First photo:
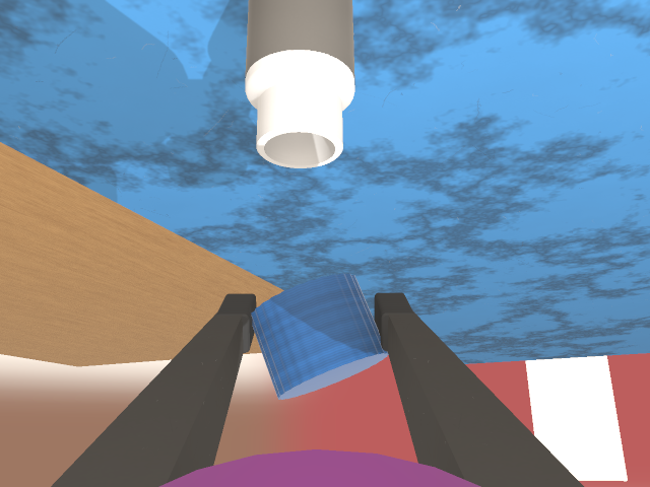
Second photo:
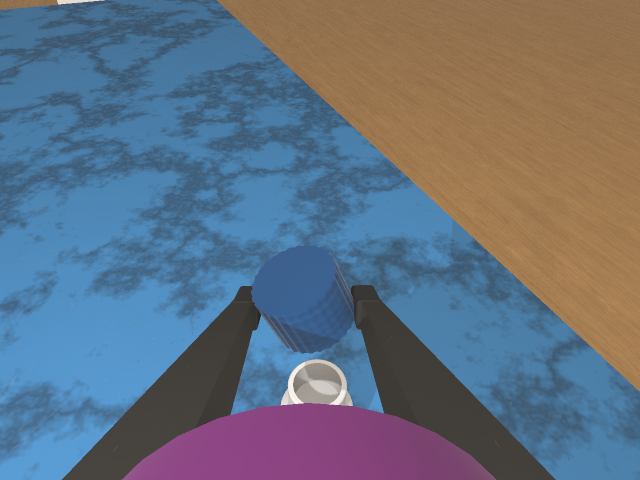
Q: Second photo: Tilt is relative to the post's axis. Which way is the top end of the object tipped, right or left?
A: It's tipped left.
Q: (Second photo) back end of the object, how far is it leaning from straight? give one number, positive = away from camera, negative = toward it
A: -2°
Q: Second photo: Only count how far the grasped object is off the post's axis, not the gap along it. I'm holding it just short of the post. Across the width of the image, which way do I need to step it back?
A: To the right.
